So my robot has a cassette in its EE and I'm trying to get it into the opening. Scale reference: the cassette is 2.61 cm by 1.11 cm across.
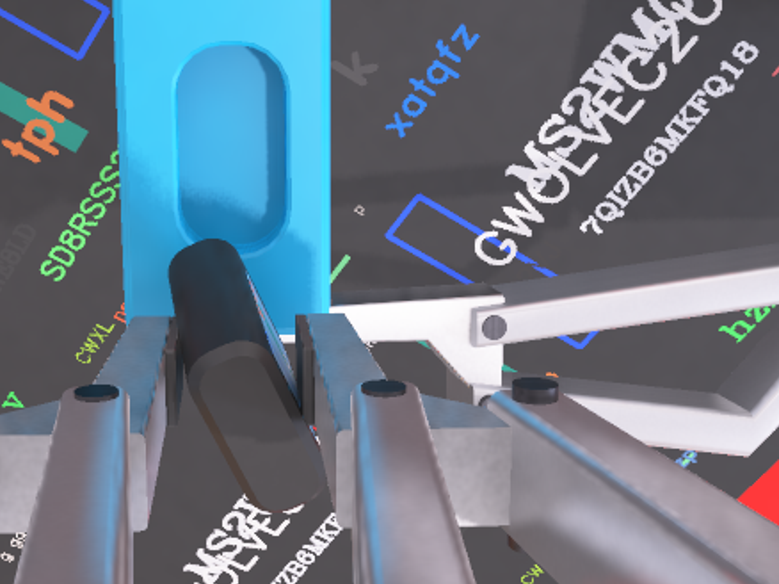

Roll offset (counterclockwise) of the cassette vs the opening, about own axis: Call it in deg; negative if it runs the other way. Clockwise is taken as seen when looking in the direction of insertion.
23.7
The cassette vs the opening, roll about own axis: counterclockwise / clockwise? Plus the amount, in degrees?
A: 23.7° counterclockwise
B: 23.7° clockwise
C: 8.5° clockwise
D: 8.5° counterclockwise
A
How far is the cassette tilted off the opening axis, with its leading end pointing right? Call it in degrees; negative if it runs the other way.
-7.1
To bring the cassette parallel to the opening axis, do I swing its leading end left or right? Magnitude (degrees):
7.1° right
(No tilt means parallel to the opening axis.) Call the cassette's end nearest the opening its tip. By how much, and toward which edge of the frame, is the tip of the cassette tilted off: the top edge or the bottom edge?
10.9° toward the top edge
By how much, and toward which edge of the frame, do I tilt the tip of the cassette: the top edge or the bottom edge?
10.9° toward the bottom edge
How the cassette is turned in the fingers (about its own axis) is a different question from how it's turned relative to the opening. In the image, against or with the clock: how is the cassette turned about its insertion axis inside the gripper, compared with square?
against the clock
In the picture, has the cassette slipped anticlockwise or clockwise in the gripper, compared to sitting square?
anticlockwise
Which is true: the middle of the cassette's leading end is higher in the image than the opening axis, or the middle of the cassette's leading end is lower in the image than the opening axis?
lower
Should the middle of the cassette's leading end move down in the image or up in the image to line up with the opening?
up
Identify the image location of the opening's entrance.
(231, 152)
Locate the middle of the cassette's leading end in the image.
(227, 311)
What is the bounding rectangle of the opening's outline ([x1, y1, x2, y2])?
[174, 45, 287, 255]
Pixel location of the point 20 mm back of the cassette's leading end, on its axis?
(244, 375)
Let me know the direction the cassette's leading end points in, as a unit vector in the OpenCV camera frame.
[-0.12, -0.39, 0.91]
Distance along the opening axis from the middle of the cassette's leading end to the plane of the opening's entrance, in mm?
Can't tell exactly from nearly end-on: roughly 0 to 16 mm. A side view would help.
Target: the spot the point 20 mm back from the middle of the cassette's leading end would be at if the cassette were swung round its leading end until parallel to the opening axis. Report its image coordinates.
(226, 350)
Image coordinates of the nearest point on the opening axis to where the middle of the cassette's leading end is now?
(231, 154)
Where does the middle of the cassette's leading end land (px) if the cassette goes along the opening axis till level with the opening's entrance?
(227, 306)
